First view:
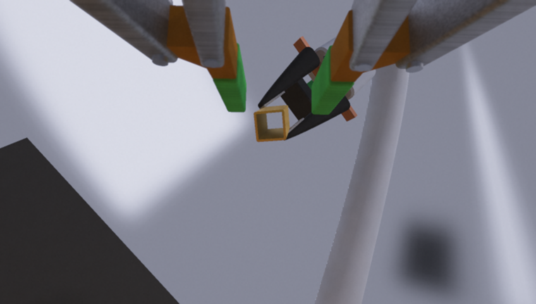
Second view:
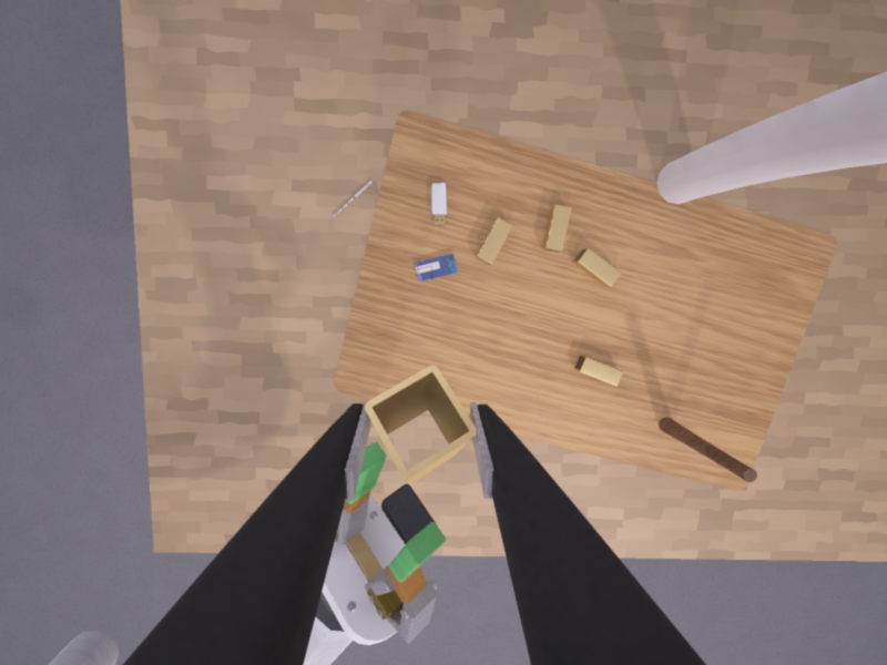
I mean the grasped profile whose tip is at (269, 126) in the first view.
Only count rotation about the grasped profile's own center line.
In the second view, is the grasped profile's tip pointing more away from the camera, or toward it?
away
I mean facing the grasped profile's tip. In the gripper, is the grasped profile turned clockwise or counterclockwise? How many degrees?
clockwise, 31.5°
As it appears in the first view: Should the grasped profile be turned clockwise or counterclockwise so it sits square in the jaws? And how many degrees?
counterclockwise, 31.5°
